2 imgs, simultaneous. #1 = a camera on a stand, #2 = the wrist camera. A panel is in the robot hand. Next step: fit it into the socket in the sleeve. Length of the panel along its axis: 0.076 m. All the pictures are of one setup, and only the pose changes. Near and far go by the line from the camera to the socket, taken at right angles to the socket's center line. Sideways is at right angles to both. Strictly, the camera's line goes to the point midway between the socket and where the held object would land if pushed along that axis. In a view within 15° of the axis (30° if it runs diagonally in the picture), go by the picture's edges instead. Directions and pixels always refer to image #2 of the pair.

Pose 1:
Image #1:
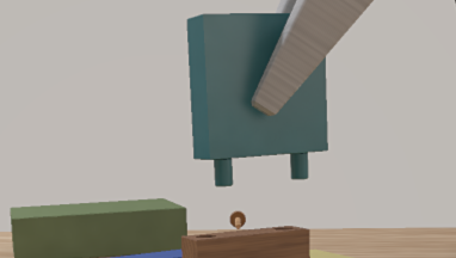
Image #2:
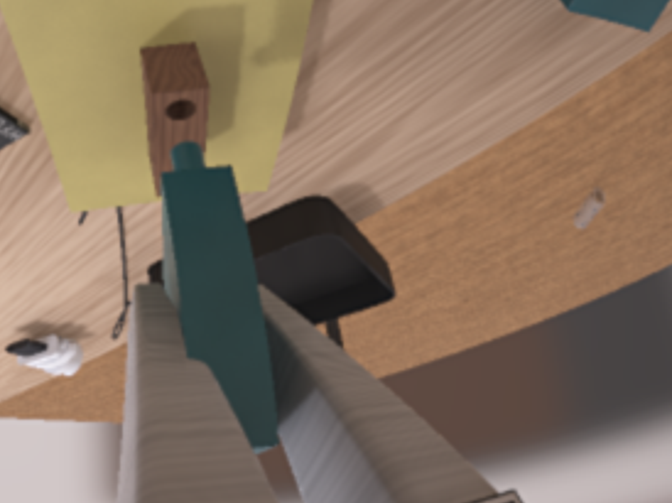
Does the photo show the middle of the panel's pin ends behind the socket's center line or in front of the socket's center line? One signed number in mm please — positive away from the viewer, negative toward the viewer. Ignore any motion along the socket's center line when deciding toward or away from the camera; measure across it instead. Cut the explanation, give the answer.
-11.5
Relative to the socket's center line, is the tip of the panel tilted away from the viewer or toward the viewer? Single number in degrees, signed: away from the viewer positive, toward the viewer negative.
-1
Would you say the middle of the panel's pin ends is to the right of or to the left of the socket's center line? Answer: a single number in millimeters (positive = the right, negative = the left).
-1.3
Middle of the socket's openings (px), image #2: (180, 149)

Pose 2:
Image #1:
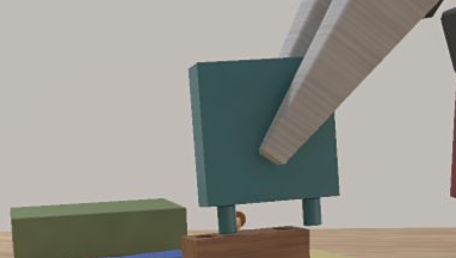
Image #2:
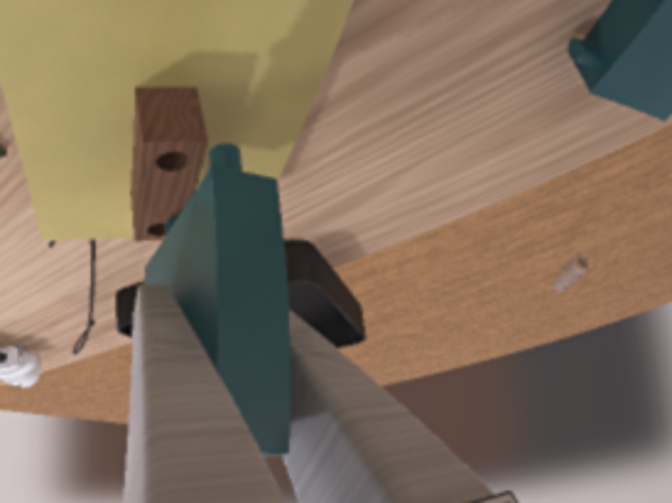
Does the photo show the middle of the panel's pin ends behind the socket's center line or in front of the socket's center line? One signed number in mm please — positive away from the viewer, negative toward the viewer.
-6.4
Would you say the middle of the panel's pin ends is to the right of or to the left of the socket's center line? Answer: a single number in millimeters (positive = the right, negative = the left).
10.4
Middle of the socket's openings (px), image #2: (166, 199)

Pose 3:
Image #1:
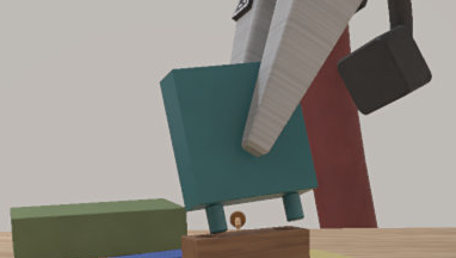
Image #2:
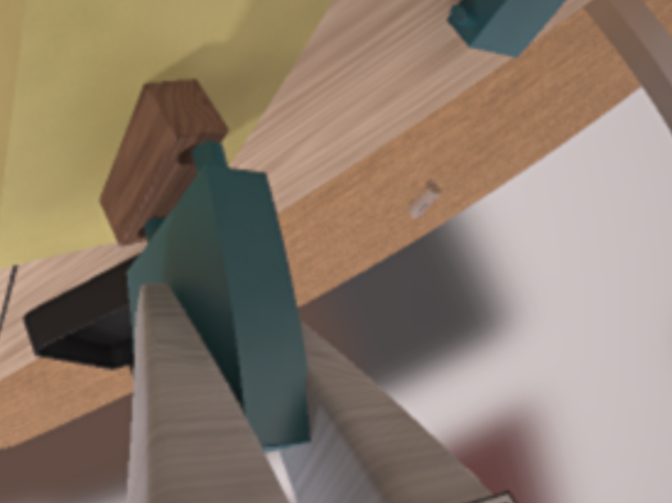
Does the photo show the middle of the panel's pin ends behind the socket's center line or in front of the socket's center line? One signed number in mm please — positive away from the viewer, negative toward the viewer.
-5.5
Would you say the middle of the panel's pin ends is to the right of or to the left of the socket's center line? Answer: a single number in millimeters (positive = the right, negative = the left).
3.8
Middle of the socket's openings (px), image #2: (169, 195)
